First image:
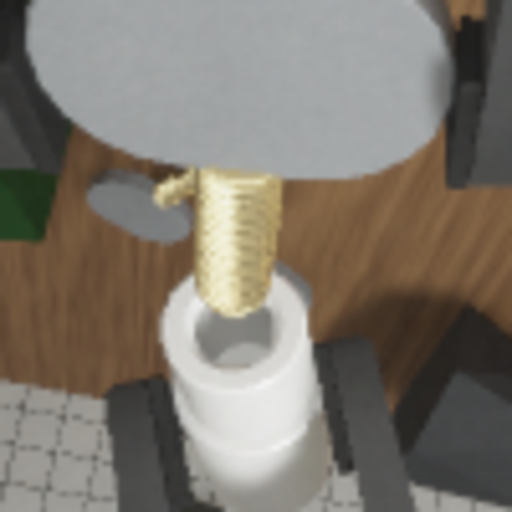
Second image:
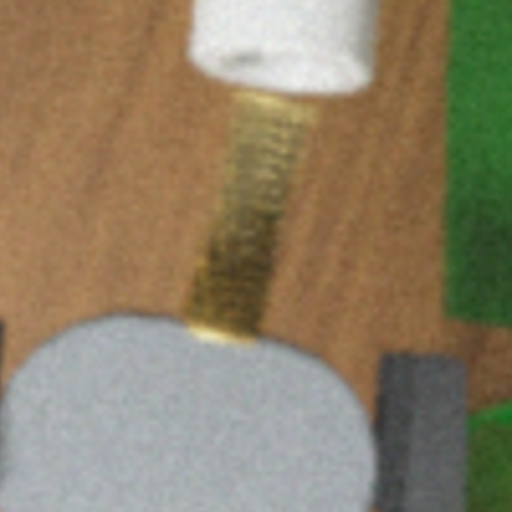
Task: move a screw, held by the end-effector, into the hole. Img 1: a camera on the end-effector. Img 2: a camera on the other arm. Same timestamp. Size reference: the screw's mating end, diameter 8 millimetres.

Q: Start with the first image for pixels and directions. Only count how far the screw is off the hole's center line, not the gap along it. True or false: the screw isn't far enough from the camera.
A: False

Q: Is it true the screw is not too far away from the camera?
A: No

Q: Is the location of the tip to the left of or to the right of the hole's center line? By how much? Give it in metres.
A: 0.0009 m right

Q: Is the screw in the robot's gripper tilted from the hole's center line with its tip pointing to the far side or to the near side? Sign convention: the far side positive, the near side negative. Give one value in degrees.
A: -6

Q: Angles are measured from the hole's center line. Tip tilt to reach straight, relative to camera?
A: 6° away from the camera.

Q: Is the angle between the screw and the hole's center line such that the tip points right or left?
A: Left

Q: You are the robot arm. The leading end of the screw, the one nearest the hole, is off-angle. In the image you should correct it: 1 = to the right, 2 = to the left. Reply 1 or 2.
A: 1
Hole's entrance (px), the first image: [233, 324]
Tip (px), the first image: [232, 284]
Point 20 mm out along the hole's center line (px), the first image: [208, 229]
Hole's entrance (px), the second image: [282, 71]
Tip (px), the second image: [276, 102]
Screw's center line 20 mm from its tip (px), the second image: [221, 324]
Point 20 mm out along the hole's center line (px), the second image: [259, 308]
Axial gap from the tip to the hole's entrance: 0.0019 m
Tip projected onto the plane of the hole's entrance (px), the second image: [278, 81]
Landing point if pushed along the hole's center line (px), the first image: [234, 292]
